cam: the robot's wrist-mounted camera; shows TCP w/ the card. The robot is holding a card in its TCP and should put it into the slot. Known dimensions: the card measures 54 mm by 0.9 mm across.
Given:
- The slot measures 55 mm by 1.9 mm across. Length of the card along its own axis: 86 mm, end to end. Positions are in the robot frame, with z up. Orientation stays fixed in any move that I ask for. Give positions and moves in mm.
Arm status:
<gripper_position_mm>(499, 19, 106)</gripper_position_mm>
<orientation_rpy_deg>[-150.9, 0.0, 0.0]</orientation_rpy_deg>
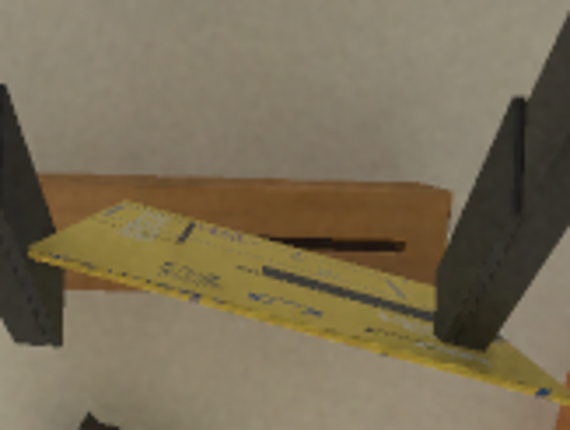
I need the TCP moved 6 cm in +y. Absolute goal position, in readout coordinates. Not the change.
(499, 79, 106)
